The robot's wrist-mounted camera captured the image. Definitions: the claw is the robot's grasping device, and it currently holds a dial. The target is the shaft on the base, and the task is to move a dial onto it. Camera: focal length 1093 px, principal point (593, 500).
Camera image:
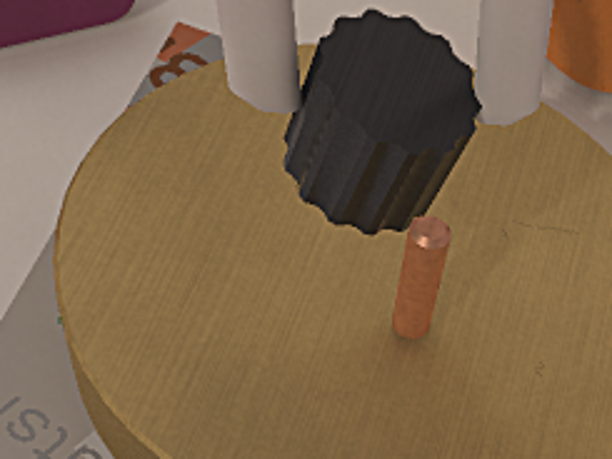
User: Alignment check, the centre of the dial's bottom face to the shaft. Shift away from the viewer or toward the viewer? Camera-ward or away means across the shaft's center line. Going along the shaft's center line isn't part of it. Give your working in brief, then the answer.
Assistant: Lower end at (360, 168), shaft at (431, 227)
Gap along the axis ≈ 8.1 mm
Pushed straight on, it lands at (354, 218)
Its miss has a component of 7.2 px toward the viewer
Scale that way ≈ 6.43 px/mm
Offset = 7.2 / 6.43 = 1.1 mm
Answer: away
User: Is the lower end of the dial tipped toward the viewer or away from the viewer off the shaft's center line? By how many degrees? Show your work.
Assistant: If it were straight, the dial would be seen about 45° from end-on
It's seen about 40° from end-on
Its top leans 45 - 40 = 5° toward the viewer, so its lower end points away from the viewer
Answer: away, 5°
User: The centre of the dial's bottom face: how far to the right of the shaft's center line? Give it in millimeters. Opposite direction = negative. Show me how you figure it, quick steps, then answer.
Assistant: Lower end at (360, 168), shaft at (431, 227)
Gap along the axis ≈ 8.1 mm
Pushed straight on, it lands at (354, 218)
Its miss has a component of 77.6 px to the left
Scale that way ≈ 8.73 px/mm
Offset = 77.6 / 8.73 = 8.9 mm
Answer: -8.9
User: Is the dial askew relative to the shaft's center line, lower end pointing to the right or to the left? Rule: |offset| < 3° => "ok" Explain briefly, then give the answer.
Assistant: Lower end at (360, 168)
10 mm back along its center line: (387, 110)
If it were straight, that would be at (368, 97)
The difference has a component of 20.8 px to the right
At about 10.09 px/mm, that's 20.8 / 10.09 = 2.1 mm
Its top leans asin(2.1 / 10) = 12° that way, so its lower end points to the left
Answer: left
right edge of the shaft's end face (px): (445, 230)
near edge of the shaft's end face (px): (429, 238)
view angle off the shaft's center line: 42°
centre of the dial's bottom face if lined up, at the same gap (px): (441, 178)
